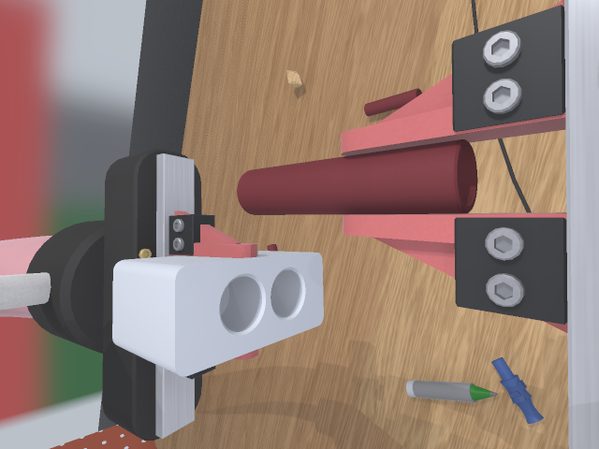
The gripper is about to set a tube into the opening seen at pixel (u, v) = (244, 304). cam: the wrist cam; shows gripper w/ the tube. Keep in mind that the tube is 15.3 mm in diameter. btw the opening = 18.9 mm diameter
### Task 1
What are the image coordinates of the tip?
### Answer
(255, 192)
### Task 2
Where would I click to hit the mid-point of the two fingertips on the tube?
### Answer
(346, 185)
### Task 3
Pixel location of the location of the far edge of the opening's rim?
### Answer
(263, 301)
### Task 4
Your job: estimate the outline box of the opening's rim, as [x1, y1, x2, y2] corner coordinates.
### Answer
[222, 276, 263, 332]
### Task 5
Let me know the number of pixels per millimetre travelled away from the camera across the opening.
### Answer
2.2
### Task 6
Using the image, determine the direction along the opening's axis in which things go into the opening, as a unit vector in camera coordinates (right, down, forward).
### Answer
[-0.77, 0.05, 0.64]
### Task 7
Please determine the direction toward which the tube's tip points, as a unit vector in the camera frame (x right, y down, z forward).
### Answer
[-0.75, 0.01, 0.67]
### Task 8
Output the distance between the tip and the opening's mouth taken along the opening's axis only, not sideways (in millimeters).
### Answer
7 mm
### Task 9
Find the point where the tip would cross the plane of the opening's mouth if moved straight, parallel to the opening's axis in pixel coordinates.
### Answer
(241, 194)
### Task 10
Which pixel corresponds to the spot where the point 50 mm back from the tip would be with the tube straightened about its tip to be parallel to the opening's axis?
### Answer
(395, 174)
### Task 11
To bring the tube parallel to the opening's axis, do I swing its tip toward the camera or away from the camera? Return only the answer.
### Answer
toward
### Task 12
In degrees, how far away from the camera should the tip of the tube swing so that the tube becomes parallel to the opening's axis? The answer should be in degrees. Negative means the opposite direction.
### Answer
-2
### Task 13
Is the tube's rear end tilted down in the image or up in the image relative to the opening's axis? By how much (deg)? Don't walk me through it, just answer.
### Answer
down, 3 degrees
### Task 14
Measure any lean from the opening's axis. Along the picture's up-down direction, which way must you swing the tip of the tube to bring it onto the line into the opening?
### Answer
Downward
